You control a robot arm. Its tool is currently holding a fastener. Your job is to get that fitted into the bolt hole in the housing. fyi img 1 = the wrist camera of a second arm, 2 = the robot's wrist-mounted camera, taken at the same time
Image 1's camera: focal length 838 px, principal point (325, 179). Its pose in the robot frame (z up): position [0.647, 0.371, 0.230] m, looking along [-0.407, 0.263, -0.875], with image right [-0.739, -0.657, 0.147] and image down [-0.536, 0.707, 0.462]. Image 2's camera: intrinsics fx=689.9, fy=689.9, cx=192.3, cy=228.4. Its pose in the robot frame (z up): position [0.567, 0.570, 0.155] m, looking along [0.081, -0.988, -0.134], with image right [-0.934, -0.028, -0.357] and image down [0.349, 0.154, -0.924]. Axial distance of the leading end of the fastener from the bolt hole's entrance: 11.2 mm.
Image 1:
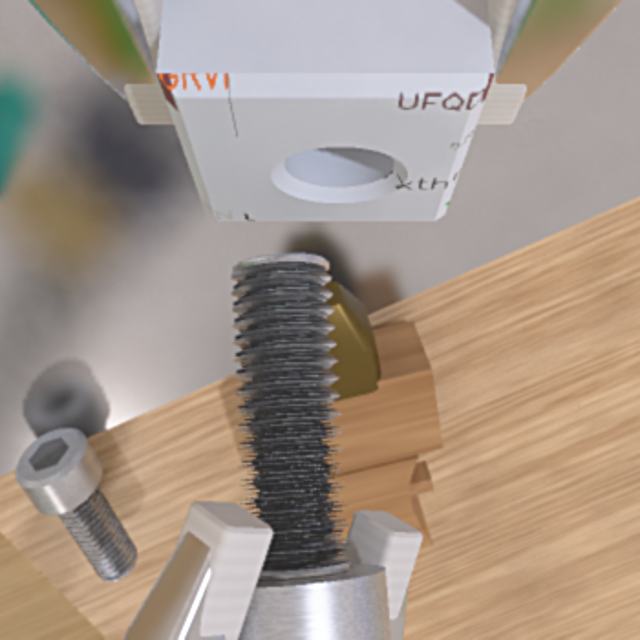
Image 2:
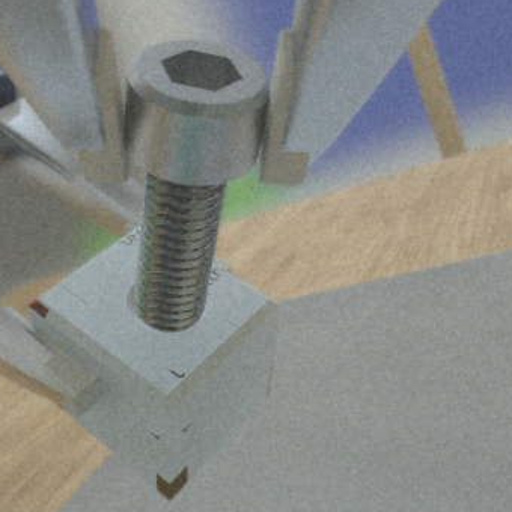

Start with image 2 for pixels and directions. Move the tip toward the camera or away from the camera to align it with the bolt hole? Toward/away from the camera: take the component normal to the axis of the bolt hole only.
Away
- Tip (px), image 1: (280, 265)
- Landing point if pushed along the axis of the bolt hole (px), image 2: (169, 339)
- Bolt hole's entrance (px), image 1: (339, 177)
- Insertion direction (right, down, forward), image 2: [-0.01, 0.75, 0.66]
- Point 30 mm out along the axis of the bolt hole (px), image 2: (166, 206)
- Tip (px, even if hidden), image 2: (168, 307)
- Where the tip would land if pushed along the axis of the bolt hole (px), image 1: (281, 199)
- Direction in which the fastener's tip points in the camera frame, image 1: [-0.07, -0.94, 0.34]
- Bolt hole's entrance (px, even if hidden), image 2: (168, 299)
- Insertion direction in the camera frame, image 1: [0.00, -0.91, 0.41]
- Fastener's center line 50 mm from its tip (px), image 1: (299, 618)
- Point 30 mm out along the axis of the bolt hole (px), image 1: (340, 374)
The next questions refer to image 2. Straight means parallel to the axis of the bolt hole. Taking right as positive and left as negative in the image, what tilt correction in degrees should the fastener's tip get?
6°
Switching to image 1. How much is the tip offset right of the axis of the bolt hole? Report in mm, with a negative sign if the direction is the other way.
-9.1
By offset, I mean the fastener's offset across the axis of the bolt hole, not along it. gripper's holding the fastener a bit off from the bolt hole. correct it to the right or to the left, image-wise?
to the right
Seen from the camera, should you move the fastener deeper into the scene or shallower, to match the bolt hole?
Shallower
